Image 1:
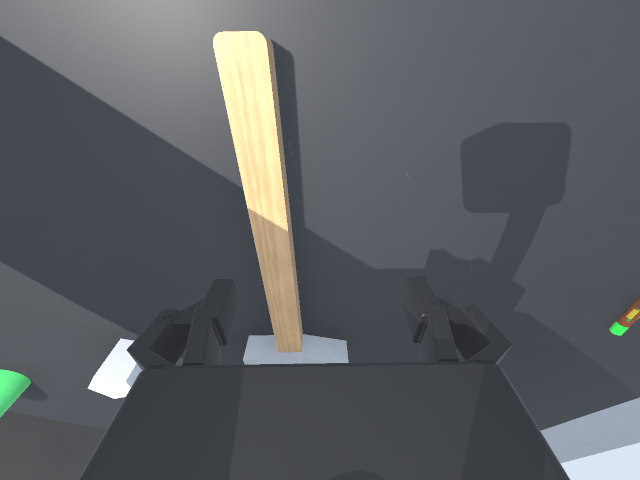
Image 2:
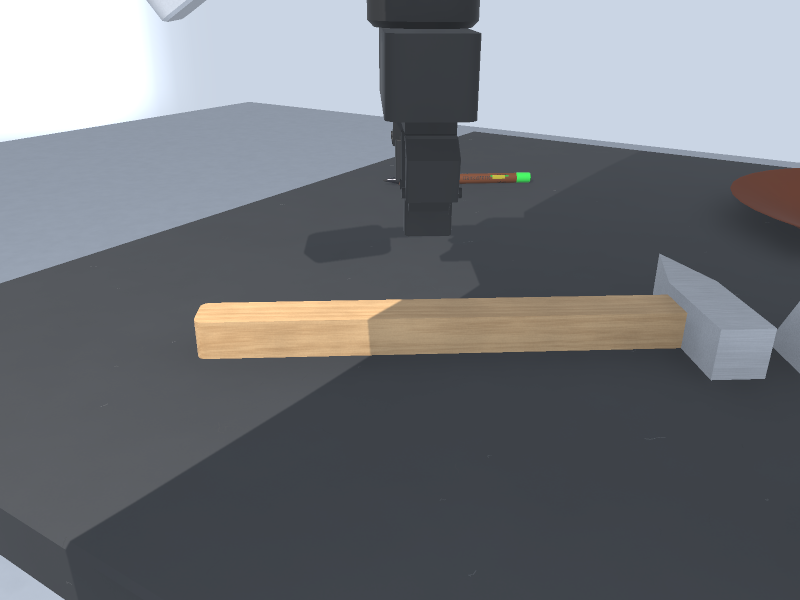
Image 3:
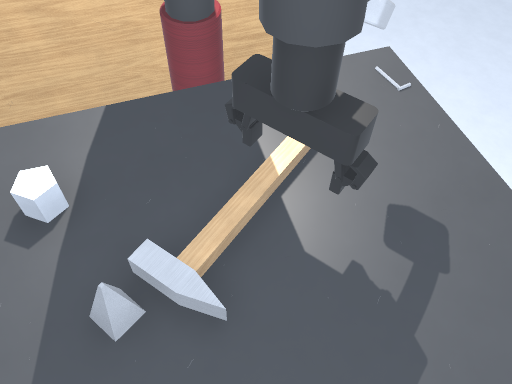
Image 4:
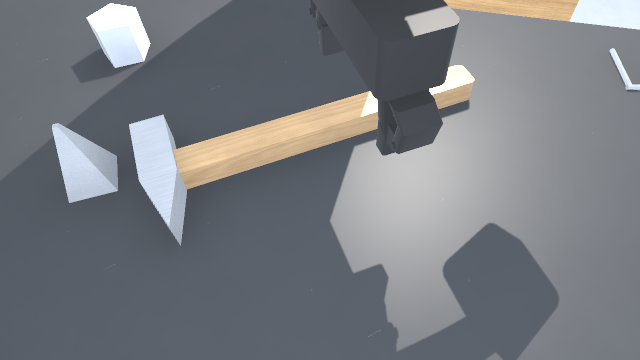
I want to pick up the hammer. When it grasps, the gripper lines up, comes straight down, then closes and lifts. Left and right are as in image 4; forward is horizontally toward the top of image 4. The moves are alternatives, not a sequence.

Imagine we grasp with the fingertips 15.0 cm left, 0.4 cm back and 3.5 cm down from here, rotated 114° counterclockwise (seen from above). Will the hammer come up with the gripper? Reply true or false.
false

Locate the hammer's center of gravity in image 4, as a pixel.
(185, 162)

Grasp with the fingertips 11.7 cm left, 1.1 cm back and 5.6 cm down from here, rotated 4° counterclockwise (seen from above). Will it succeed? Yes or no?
Yes

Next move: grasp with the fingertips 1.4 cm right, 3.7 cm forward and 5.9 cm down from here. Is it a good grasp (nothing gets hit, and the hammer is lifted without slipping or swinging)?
No
